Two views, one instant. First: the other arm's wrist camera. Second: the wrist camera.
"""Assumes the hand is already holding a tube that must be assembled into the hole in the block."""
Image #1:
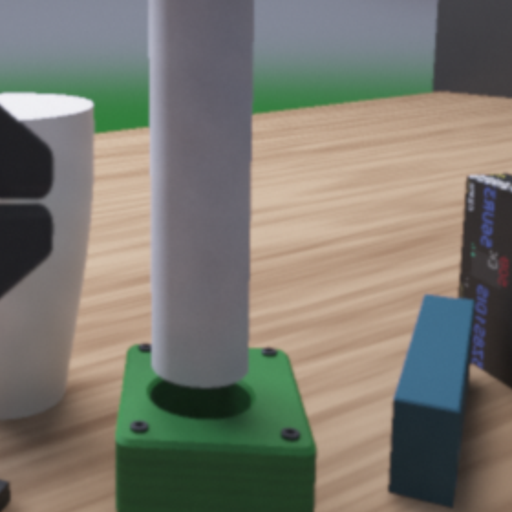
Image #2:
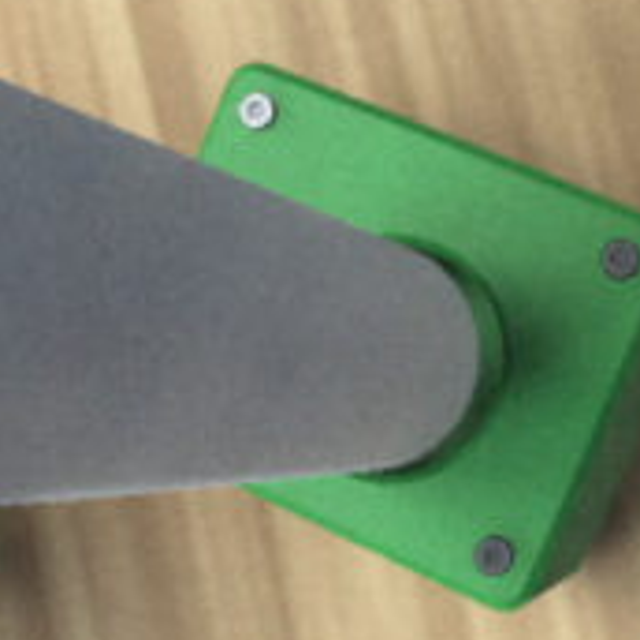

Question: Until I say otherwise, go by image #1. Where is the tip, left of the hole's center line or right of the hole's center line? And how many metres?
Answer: 0.000 m
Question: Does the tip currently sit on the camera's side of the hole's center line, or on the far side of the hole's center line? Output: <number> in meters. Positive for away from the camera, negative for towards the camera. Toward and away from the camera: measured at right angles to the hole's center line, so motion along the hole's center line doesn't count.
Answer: 0.001
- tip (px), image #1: (199, 365)
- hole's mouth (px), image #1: (200, 392)
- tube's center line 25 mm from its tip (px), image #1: (200, 268)
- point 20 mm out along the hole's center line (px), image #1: (201, 316)
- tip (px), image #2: (368, 355)
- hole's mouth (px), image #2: (388, 358)
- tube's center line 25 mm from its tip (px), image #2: (301, 345)
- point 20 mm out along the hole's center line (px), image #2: (342, 351)
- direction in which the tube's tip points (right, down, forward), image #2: [0.47, 0.13, 0.88]
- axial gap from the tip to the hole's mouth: 0.007 m
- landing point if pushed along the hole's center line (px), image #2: (383, 358)
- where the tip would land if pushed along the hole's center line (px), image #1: (199, 391)
